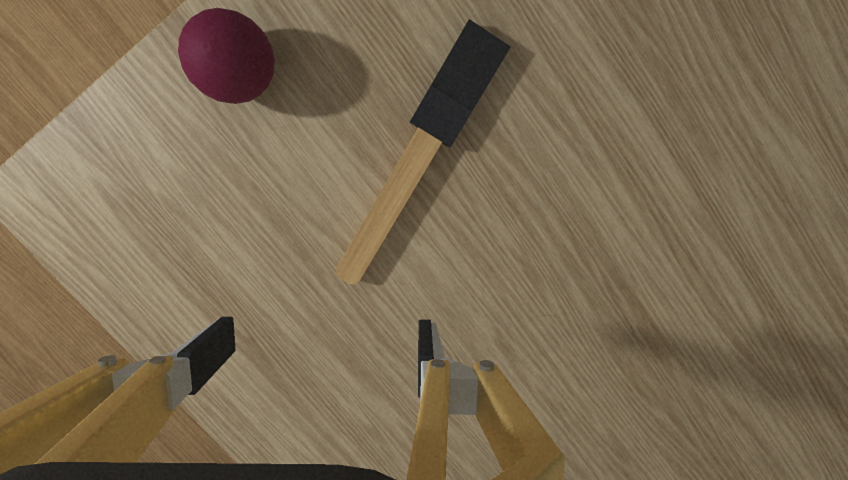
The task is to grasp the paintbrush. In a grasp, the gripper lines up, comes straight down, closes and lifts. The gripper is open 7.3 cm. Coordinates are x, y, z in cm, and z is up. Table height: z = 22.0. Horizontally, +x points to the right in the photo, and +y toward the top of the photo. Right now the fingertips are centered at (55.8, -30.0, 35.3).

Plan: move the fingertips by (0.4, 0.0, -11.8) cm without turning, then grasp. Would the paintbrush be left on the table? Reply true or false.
true

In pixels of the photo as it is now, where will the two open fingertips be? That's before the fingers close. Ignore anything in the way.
(315, 260) and (424, 262)

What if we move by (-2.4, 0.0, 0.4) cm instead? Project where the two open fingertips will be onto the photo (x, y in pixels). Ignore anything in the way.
(167, 338) and (356, 341)

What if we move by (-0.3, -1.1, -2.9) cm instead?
(257, 331) and (412, 333)
